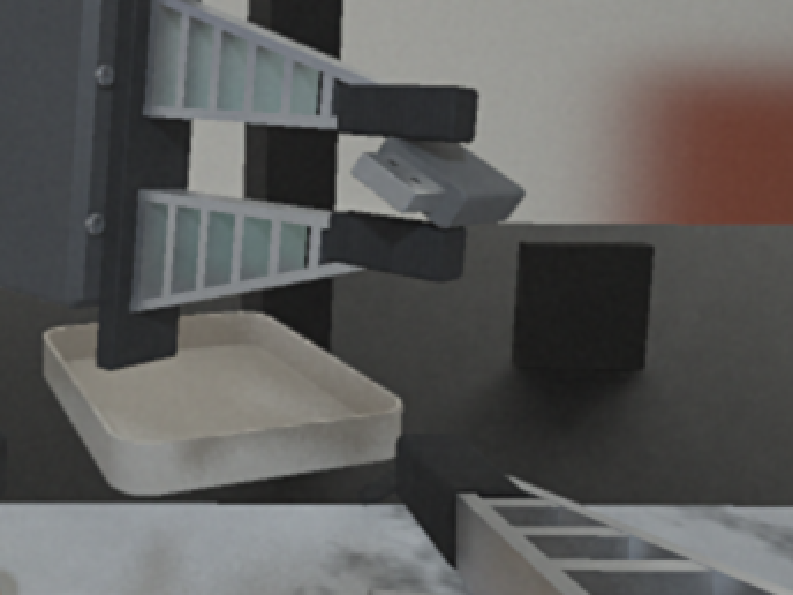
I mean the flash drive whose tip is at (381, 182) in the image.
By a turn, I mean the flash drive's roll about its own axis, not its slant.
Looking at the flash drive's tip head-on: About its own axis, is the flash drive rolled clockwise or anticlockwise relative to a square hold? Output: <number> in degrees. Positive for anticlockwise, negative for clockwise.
-30
